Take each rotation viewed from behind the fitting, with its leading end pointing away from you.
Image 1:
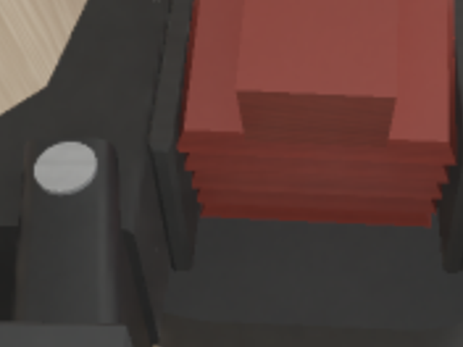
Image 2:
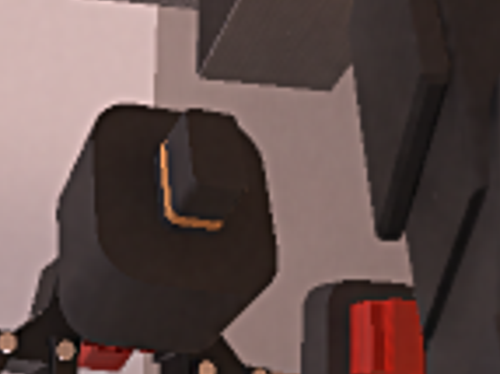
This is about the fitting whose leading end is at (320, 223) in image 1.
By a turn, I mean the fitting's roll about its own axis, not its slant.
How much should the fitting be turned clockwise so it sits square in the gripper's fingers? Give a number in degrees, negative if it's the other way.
-2
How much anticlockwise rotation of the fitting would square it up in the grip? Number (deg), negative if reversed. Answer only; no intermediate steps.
2
